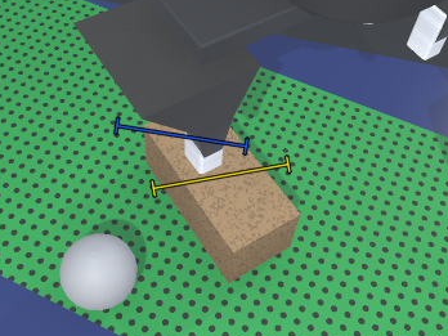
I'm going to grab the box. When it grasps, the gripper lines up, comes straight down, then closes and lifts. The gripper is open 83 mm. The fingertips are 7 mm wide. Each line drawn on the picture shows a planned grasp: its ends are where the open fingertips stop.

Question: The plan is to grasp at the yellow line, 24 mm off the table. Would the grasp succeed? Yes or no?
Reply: Yes
